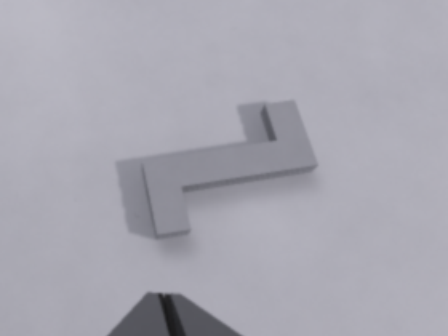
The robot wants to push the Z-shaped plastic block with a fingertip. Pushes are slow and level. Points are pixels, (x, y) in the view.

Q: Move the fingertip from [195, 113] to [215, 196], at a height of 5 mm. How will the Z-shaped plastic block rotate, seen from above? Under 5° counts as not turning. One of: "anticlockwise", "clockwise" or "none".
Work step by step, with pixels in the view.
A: In the view, it goes mostly down.
The center of mass is at [228, 166].
The push's line passes left of the center of mass.
Pushing down, left of the center of mass, turns it counterclockwise.
Answer: anticlockwise
